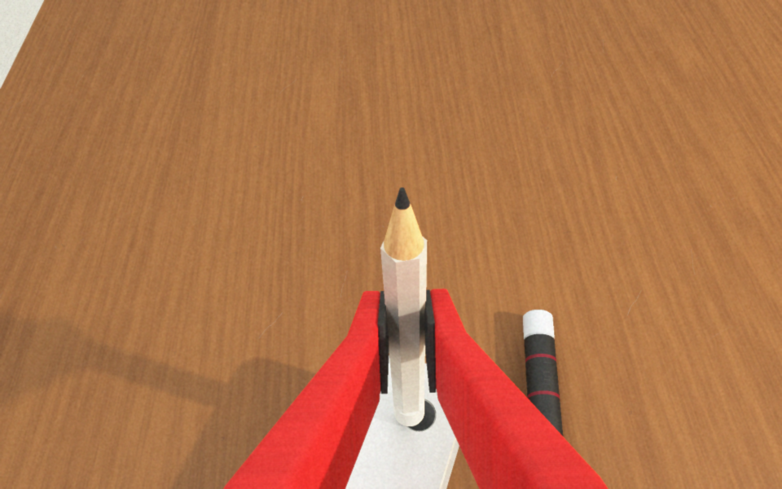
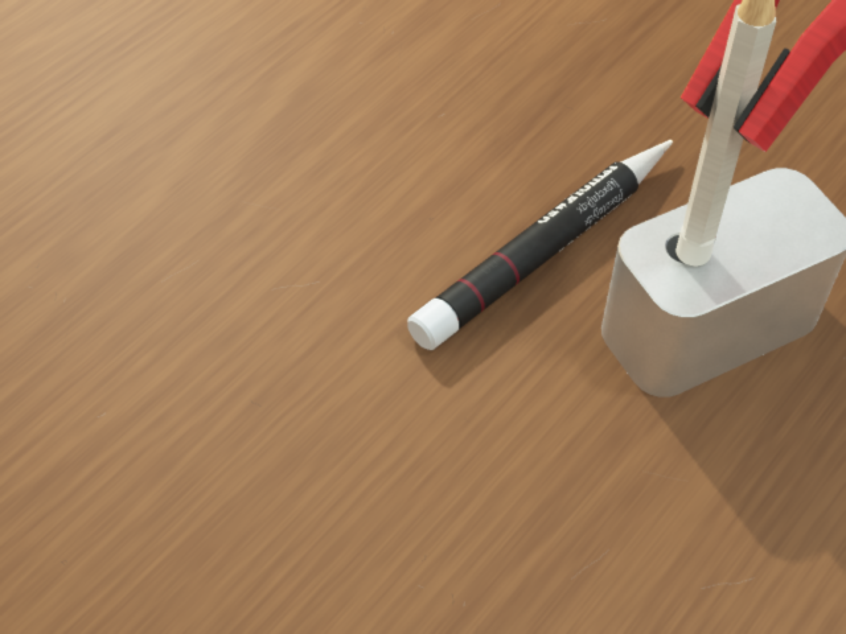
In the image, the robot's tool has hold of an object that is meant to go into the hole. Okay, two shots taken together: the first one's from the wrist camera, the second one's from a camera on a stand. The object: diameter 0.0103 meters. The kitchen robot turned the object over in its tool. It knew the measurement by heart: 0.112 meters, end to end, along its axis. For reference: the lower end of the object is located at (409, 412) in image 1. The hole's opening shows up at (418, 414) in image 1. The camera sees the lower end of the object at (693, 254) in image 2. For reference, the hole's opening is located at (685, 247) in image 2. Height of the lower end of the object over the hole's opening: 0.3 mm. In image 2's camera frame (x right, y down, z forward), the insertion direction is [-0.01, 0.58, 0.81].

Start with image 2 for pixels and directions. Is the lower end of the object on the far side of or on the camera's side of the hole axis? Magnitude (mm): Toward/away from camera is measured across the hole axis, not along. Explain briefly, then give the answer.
Image 2: bottom at (693, 254), hole at (685, 247)
Image 1: bottom at (409, 412), hole at (418, 414)
Let g be the gap along the axis, d the offset away from image 2's camera, and s the offset to the right in image 2
s ≈ 2.8 mm
In image 2 it looks -1.2 mm out along the axis: 0.65 g + 0.76 d = -1.2
In image 1 it looks 0.5 mm out along the axis: 0.35 g - 0.85 d - 0.4 s = 0.5
Solving: g = 0.3 mm, d = -1.8 mm
Answer: Camera's side, 1.8 mm
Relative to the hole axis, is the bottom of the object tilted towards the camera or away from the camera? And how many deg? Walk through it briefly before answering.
Bottom at (693, 254)
50 mm back along its center line: (723, 139)
If it were straight, that would be at (726, 137)
The difference has a component of 3.4 px towards the camera
At about 2.7 px/mm, that's 3.4 / 2.7 = 1.3 mm
Its upper end leans asin(1.3 / 50) = 1° that way, so its bottom points away from the camera
Answer: Away, 1 degree
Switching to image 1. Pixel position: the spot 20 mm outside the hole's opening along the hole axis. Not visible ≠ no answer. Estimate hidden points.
(418, 391)
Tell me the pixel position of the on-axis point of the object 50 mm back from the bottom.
(406, 342)
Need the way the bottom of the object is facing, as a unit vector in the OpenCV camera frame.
[0.04, 0.61, 0.79]
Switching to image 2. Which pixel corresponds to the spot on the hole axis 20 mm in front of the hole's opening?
(696, 204)
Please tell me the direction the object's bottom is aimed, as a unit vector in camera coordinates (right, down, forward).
[0.01, 0.57, 0.82]
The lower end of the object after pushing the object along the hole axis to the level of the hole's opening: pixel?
(693, 254)
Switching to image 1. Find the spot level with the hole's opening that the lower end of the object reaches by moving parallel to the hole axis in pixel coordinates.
(409, 413)
